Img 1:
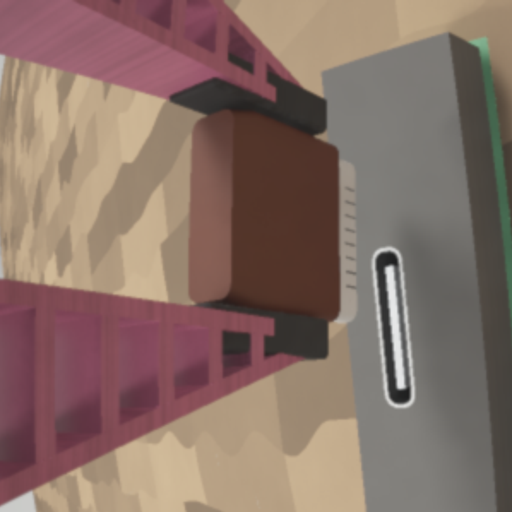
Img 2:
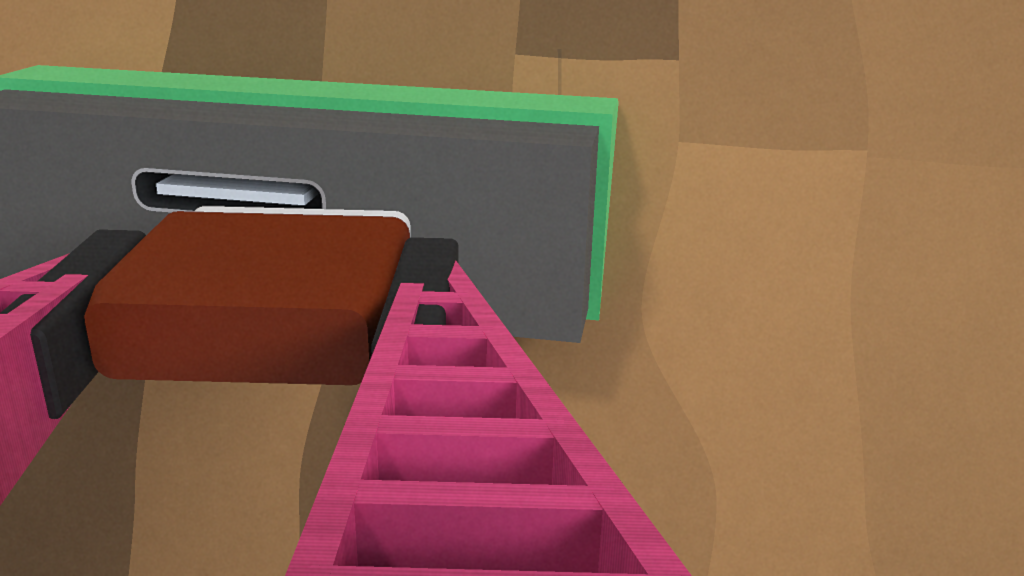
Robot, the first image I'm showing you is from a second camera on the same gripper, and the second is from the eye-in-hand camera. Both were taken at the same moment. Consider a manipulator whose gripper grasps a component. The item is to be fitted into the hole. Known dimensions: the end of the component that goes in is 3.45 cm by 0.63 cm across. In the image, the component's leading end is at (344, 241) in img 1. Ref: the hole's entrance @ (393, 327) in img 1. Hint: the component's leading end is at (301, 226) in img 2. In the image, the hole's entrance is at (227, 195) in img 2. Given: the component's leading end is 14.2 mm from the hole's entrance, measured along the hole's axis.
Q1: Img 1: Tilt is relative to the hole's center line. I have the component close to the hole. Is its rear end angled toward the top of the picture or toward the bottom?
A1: Top
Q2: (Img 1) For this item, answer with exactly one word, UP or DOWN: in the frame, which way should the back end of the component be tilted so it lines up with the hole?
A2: DOWN
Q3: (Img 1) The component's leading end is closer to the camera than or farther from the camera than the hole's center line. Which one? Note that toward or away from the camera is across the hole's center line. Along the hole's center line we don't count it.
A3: Farther
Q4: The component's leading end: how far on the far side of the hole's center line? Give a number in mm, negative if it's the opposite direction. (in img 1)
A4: 2.0
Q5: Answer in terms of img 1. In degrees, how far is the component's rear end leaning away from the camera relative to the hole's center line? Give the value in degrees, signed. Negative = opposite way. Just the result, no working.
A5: -1
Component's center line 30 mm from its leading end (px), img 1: (246, 214)
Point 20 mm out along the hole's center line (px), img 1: (339, 334)
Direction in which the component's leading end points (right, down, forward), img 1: [0.57, -0.01, 0.82]
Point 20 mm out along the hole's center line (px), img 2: (170, 233)
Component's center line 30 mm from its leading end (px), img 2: (249, 311)
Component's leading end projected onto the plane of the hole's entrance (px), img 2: (332, 199)
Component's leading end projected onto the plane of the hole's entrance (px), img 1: (382, 242)
